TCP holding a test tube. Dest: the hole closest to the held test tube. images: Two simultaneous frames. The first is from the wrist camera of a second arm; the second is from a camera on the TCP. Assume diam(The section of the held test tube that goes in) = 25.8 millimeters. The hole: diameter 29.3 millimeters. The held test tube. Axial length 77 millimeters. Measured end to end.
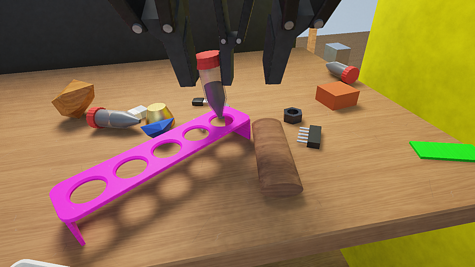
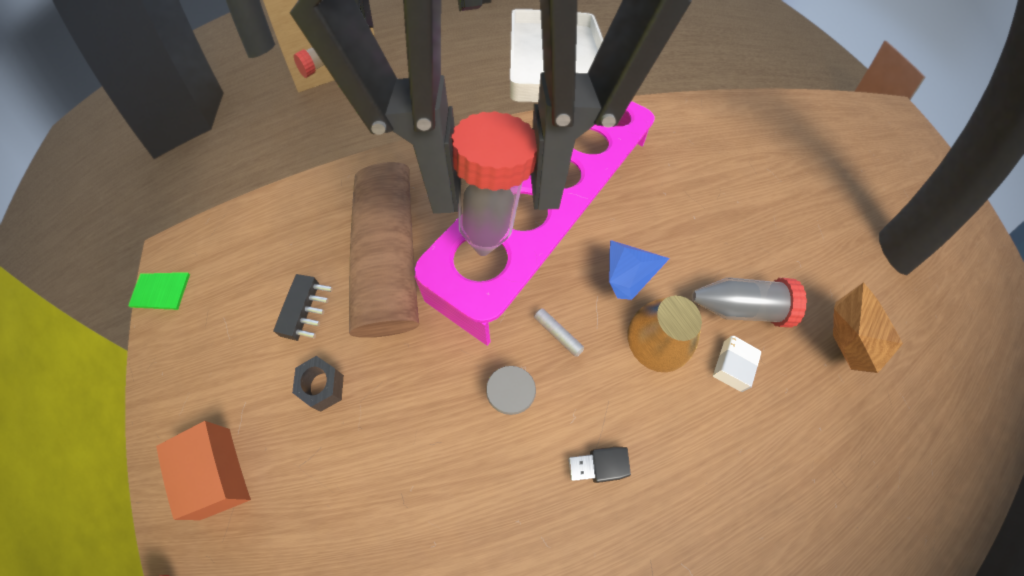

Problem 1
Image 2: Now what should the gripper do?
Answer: Tilt the test tube's upper end 6° left, pivoting on its leading end. Move the test tube 1.5 mm left. Then guide it straight in.

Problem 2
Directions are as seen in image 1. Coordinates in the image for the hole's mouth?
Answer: [221, 119]

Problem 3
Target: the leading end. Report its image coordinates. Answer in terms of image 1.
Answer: [220, 116]

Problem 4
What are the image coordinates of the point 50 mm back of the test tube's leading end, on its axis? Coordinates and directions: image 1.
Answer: [211, 78]

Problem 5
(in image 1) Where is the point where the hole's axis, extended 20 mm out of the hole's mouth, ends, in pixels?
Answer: [220, 105]

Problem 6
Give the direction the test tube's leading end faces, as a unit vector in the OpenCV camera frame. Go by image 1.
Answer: [0.15, 0.83, 0.53]

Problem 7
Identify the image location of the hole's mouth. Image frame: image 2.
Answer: [480, 255]

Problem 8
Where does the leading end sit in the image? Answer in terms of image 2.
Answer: [482, 250]

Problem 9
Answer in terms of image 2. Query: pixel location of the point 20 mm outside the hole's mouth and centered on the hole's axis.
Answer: [478, 233]

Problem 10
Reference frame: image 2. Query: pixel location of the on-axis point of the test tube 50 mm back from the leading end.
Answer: [490, 186]

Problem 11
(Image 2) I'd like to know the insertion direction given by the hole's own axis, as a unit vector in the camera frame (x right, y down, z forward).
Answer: [0.00, 0.46, 0.89]

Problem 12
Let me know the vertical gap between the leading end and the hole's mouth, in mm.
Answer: 4.3 mm

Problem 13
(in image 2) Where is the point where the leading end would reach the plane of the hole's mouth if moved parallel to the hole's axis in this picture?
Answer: [483, 255]

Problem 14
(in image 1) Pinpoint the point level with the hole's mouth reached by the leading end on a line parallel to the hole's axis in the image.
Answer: [220, 119]
